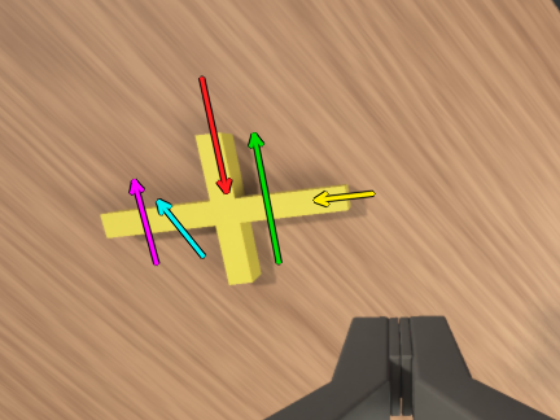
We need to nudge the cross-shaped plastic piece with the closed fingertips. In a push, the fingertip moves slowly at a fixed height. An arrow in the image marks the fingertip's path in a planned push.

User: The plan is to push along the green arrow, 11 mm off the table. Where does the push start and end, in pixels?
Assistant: From (278, 262) to (254, 135)

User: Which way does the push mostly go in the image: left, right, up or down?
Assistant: up

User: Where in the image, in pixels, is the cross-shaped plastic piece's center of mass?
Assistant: (230, 210)

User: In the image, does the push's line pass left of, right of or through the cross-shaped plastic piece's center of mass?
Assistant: Right of it

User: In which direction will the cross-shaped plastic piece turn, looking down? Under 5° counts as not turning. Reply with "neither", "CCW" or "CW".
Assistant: CCW
